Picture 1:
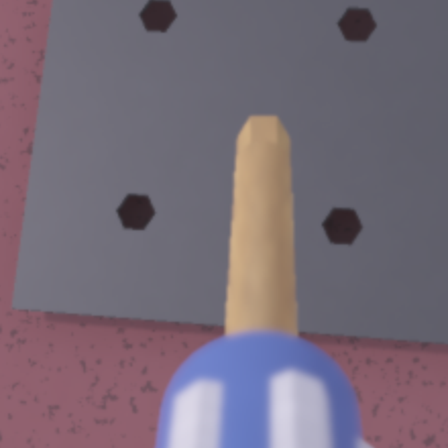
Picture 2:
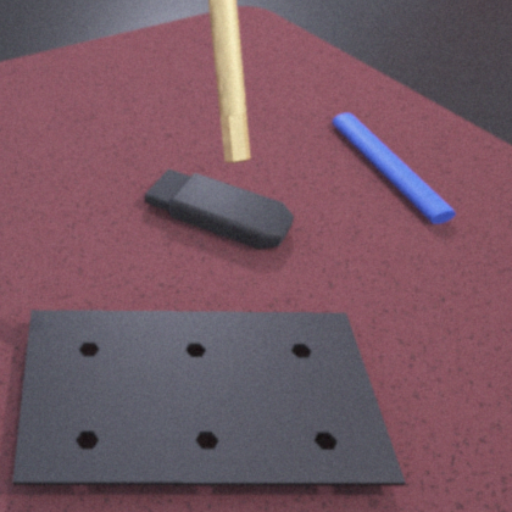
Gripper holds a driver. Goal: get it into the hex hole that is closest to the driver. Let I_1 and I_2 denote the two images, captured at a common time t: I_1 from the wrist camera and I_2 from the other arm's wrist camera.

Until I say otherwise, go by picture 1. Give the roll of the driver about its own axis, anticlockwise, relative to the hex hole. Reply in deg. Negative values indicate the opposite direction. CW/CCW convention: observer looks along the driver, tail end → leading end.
2

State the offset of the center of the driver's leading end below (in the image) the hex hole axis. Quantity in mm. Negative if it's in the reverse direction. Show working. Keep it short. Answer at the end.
Leading end at (263, 136), hex hole at (342, 226)
Gap along the axis ≈ 64.8 mm
Pushed straight in, it lands at (329, 225)
Its miss has a component of 1.2 px toward the top of the picture
Scale that way ≈ 6.87 px/mm
Offset = 1.2 / 6.87 = 0.2 mm
Answer: -0.2

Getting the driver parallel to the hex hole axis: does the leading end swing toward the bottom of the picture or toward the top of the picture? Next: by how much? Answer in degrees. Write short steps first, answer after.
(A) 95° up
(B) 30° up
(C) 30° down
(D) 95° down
Leading end at (263, 136)
50 mm back along its center line: (261, 336)
If it were straight, that would be at (170, 10)
The difference has a component of 311.6 px toward the bottom of the picture
At about 12.57 px/mm, that's 311.6 / 12.57 = 24.8 mm
Its tail end leans asin(24.8 / 50) = 30° that way, so its leading end points toward the top of the picture
Answer: C

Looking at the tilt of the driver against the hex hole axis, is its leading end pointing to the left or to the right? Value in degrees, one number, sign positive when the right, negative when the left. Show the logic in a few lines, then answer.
Leading end at (263, 136)
50 mm back along its center line: (261, 336)
If it were straight, that would be at (170, 10)
The difference has a component of 77.1 px to the right
At about 12.45 px/mm, that's 77.1 / 12.45 = 6.2 mm
Its tail end leans asin(6.2 / 50) = 7° that way, so its leading end points to the left
Answer: -7
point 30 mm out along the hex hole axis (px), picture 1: (318, 191)
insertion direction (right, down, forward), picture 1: [0.15, 0.32, 0.94]
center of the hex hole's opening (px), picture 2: (195, 350)
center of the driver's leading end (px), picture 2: (237, 161)
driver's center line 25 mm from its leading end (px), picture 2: (226, 40)
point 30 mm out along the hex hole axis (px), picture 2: (208, 275)
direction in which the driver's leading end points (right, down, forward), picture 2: [0.15, 0.94, 0.29]
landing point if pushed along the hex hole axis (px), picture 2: (202, 350)
